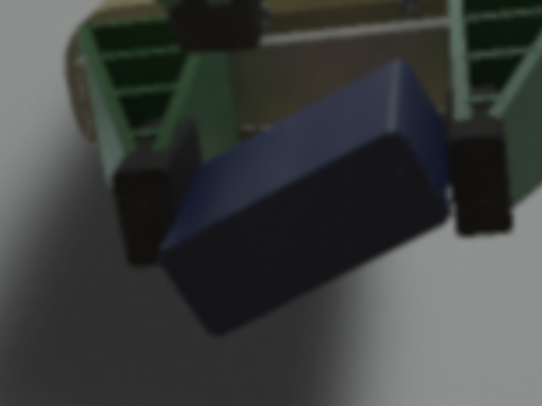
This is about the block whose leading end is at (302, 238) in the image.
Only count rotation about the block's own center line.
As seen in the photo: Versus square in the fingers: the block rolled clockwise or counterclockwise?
counterclockwise
